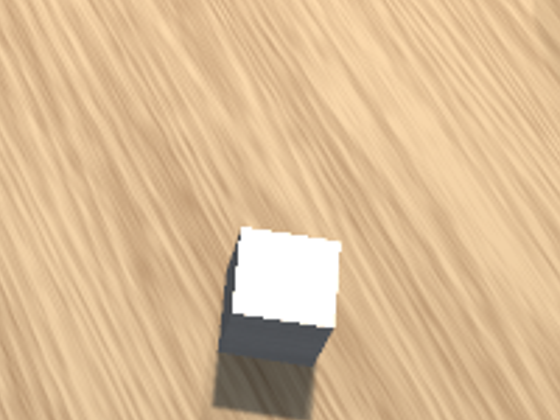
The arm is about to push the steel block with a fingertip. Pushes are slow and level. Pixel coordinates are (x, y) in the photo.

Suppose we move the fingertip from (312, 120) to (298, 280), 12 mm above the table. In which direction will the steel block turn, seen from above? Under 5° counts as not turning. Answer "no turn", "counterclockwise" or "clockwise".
clockwise
